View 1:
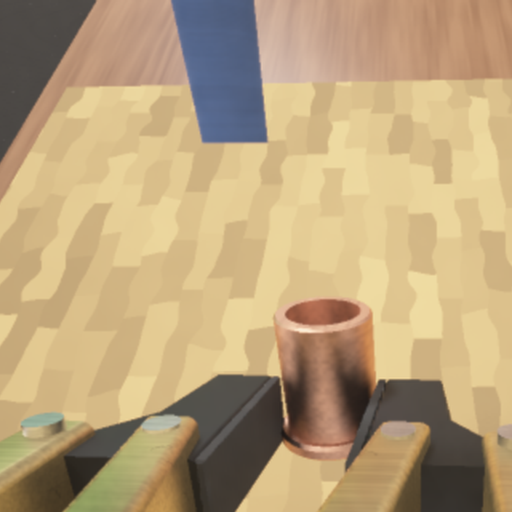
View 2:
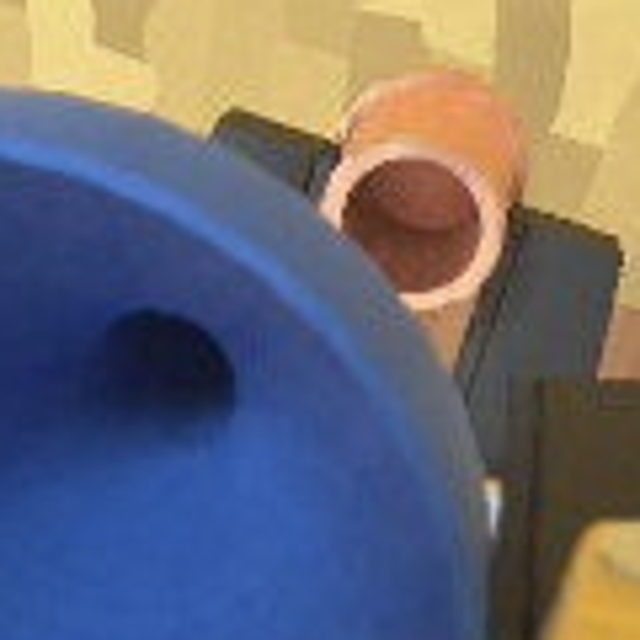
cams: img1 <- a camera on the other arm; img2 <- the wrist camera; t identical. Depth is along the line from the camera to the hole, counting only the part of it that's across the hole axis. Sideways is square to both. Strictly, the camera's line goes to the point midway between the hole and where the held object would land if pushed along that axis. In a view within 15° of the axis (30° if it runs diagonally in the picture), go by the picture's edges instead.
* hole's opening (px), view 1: (323, 311)
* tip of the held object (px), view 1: (235, 143)
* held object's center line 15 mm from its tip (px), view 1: (216, 19)
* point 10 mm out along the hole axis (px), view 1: (317, 251)
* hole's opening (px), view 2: (411, 226)
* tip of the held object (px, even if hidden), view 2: (247, 273)
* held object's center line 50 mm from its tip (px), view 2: (49, 526)
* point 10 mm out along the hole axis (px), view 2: (400, 260)
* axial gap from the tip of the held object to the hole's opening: 25.3 mm
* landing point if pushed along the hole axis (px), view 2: (297, 183)
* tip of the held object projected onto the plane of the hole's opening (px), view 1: (261, 308)
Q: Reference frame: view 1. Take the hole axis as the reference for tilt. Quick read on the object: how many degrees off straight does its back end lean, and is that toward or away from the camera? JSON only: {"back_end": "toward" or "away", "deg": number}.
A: {"back_end": "away", "deg": 4}
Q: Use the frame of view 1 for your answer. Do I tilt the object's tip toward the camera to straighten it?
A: No.
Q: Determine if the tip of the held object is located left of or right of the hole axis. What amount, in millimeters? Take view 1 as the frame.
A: left, 9.8 mm
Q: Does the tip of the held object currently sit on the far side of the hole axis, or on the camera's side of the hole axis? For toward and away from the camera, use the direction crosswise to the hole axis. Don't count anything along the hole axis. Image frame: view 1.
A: far side
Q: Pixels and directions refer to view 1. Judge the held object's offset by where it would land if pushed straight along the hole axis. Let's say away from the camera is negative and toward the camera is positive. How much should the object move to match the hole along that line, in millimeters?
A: +3.6 mm
